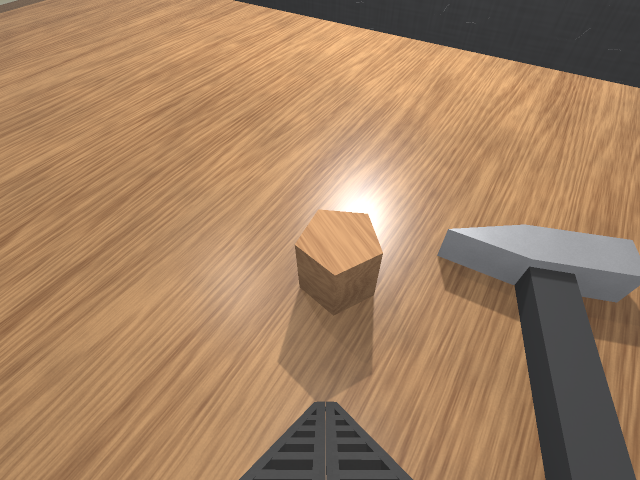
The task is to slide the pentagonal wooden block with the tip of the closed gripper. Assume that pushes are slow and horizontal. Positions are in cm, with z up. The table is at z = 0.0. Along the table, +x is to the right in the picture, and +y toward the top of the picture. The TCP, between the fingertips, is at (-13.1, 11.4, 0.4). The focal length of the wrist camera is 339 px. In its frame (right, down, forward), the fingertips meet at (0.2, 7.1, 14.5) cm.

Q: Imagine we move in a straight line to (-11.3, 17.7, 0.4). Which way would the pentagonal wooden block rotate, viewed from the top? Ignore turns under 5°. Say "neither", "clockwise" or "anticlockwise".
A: anticlockwise
